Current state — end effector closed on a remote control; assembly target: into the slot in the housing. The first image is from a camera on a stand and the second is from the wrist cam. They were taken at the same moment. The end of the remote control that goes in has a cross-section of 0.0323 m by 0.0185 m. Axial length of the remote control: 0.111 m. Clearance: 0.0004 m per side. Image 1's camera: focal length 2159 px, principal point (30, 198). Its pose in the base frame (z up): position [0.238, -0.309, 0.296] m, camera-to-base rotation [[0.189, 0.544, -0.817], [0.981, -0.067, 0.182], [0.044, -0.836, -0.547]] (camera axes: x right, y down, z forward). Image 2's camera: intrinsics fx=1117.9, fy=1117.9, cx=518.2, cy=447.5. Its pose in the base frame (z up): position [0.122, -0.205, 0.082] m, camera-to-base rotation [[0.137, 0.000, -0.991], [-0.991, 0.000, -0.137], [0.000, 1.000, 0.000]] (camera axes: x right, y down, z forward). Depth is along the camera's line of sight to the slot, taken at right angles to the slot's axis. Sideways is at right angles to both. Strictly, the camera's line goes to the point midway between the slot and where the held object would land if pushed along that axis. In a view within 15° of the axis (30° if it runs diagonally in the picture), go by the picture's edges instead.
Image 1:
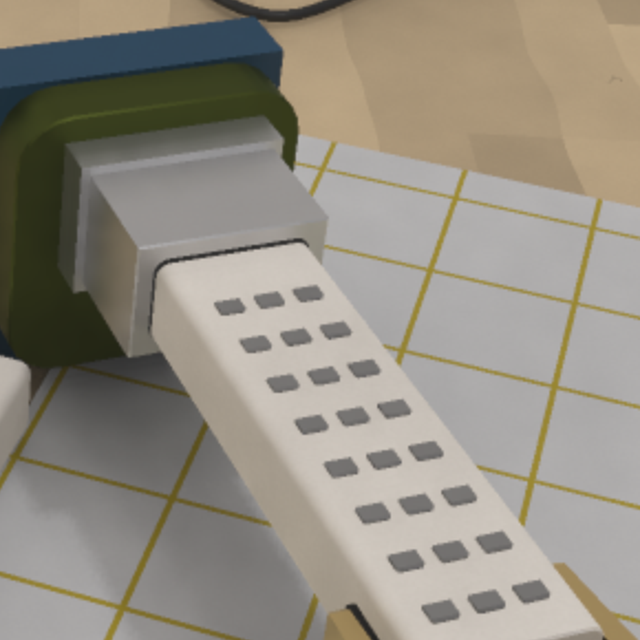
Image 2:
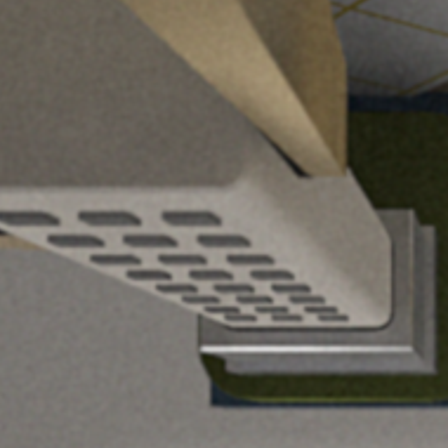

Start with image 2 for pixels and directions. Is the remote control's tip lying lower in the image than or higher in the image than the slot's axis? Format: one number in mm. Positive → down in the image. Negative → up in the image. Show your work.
Tip at (305, 277), slot at (306, 279)
Gap along the axis ≈ 0.2 mm
Pushed straight in, it lands at (306, 278)
Its miss has a component of 1.6 px up in the image
Scale that way ≈ 5.29 px/mm
Offset = 1.6 / 5.29 = 0.3 mm
Final answer: -0.3
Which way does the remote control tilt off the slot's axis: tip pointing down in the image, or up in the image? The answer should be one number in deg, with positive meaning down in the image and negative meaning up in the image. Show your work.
Tip at (305, 277)
50 mm back along its center line: (239, 225)
If it were straight, that would be at (239, 225)
The difference has a component of 0.1 px up in the image
At about 6.93 px/mm, that's 0.1 / 6.93 = 0.0 mm
Its tail end leans asin(0.0 / 50) = 0° that way
Final answer: 0
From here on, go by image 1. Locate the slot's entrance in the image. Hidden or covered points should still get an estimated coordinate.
(228, 288)
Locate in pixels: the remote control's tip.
(228, 290)
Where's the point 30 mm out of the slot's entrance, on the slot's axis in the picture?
(292, 379)
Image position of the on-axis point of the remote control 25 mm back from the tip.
(281, 365)
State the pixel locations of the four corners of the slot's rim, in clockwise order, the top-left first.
(154, 261), (310, 236), (299, 315), (147, 341)
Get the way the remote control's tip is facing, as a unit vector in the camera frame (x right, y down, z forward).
[-0.32, -0.53, 0.78]
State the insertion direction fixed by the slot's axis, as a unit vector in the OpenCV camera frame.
[-0.32, -0.53, 0.78]
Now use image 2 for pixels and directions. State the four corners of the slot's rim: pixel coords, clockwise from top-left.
(218, 228), (393, 228), (393, 330), (218, 330)
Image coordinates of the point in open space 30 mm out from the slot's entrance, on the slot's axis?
(270, 251)
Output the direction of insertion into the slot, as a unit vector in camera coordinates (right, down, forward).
[0.00, 0.00, 1.00]
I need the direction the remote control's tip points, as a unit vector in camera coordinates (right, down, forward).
[0.00, 0.00, 1.00]
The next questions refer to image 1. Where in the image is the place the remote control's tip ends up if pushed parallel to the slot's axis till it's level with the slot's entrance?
(228, 290)
